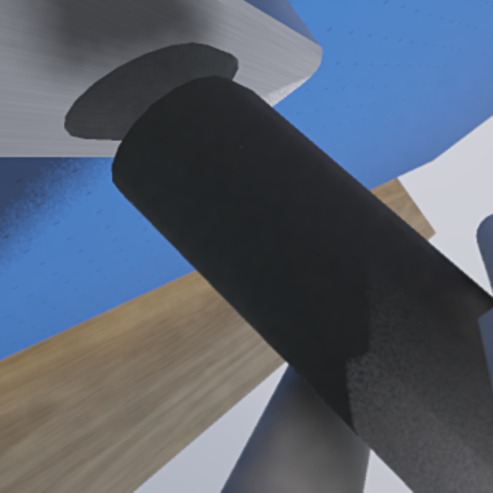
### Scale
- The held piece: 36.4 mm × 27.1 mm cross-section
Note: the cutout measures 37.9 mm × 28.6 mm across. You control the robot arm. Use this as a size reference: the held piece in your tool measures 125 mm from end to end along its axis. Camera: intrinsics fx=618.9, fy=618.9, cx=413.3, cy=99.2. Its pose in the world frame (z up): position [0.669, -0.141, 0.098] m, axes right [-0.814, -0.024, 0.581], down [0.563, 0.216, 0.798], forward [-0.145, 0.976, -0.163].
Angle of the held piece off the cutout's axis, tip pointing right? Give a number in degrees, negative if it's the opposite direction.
-12
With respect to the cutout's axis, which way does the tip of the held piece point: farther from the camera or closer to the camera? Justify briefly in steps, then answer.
If it were straight, the held piece would be seen about 73° from end-on
It's seen about 61° from end-on
Its rear end leans 73 - 61 = 12° closer to the camera, so its tip points farther from the camera
Final answer: Farther
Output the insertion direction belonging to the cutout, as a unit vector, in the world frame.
[0.00, 0.00, -1.00]
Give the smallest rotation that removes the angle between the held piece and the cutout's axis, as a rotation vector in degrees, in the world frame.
[-10, 14, 0]
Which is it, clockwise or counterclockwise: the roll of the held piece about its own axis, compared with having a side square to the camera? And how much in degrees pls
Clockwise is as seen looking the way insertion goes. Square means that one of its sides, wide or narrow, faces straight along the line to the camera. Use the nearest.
15° counterclockwise
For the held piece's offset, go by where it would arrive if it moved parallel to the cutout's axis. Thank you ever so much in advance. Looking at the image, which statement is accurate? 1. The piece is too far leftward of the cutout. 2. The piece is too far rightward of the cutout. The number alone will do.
2
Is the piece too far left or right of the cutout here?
right
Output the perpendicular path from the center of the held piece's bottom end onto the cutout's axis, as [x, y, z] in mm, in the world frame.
[0.5, -1.4, 0.0]
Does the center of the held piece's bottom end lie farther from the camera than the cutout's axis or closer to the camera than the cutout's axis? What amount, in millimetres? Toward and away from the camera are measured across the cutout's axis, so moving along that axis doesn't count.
1.3 mm farther
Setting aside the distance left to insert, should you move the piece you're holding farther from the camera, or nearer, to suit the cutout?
Nearer
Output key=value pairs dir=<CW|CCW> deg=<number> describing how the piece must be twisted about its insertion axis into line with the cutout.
dir=CCW deg=2
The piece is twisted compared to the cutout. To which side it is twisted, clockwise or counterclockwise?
Clockwise
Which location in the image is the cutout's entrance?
(160, 94)
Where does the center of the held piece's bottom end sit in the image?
(195, 140)
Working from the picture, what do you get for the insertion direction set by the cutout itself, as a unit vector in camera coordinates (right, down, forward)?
[-0.58, -0.80, 0.16]
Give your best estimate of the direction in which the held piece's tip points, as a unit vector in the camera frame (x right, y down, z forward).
[-0.75, -0.59, 0.29]
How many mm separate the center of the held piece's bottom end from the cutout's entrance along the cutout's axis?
10.8 mm
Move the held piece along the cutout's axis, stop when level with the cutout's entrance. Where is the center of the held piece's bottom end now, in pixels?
(165, 95)
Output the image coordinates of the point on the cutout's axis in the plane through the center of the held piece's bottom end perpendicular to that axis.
(190, 141)
